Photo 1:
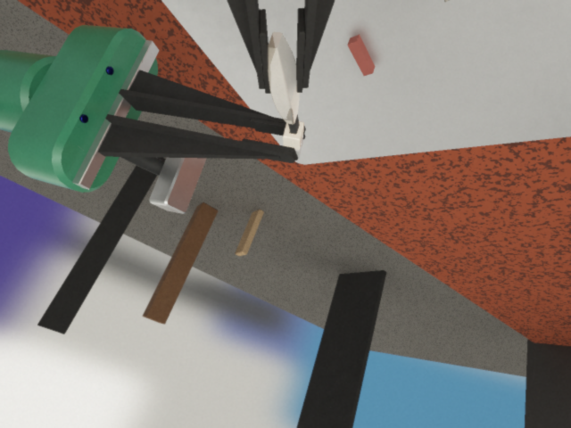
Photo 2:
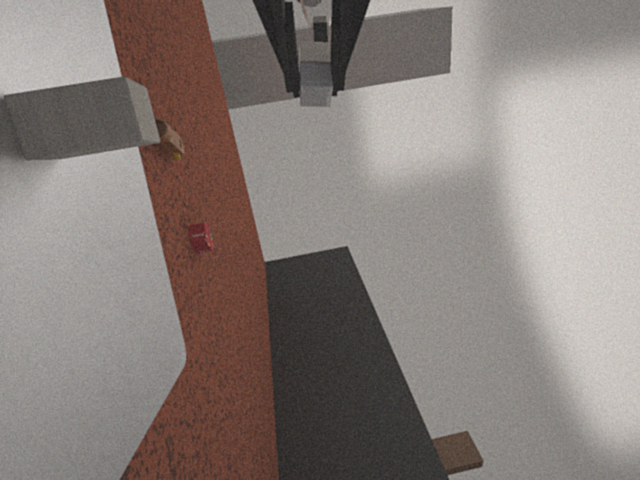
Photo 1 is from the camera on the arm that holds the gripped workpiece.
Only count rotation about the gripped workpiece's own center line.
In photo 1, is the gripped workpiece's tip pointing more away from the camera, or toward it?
Away
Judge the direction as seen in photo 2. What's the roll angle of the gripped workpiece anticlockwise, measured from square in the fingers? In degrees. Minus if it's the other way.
17
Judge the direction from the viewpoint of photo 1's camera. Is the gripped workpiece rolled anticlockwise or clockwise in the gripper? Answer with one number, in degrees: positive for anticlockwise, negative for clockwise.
-17
